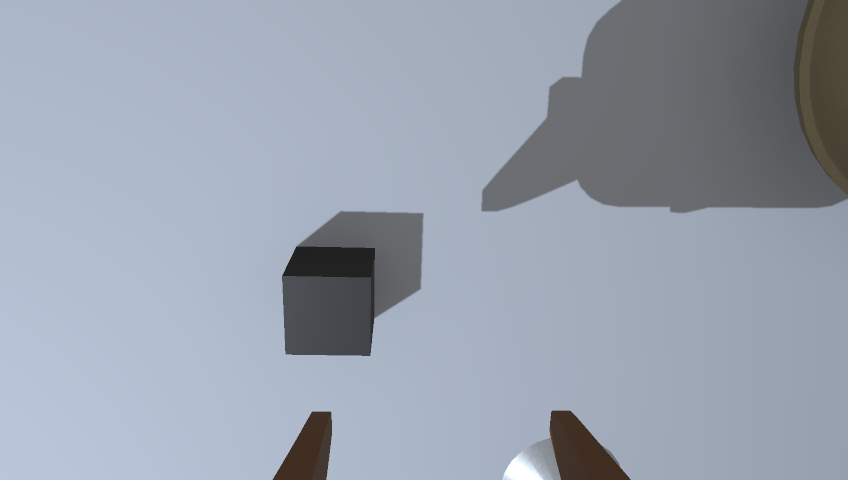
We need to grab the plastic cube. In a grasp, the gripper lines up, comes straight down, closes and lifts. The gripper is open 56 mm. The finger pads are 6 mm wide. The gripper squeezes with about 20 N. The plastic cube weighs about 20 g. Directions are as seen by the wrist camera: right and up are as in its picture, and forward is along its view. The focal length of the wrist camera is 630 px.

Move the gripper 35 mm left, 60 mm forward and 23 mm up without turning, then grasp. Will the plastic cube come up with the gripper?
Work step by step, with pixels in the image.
Open fingertips: (256, 307) and (416, 307)
Their height above the table: 12 mm
Way in: clear.
The fingers overlap it by 16 mm from their tips.
Width at the pads: 27 mm
Once gripped, the pads press on it head-on.
Weight: about 20 g
Center of mass: (332, 299), 4 mm horizontally from the middle of where it's gripped
The pads can hold that.
Answer: Yes

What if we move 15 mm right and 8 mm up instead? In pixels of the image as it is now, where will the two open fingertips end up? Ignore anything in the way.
(391, 388) and (609, 388)

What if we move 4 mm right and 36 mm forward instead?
(362, 388) and (541, 388)

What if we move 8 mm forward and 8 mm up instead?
(336, 383) and (544, 382)

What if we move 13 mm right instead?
(383, 421) and (600, 420)

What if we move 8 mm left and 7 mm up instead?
(298, 393) and (517, 392)
